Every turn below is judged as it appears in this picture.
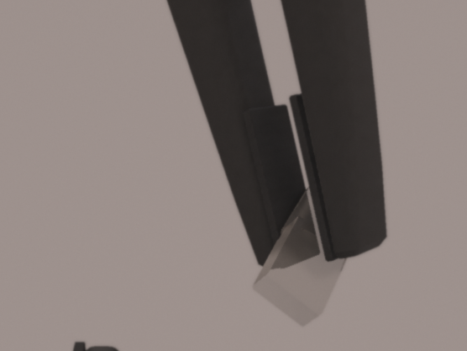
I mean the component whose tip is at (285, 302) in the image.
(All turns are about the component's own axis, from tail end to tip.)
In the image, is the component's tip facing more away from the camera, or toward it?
toward
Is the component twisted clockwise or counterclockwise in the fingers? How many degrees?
counterclockwise, 25°
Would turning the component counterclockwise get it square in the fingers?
no
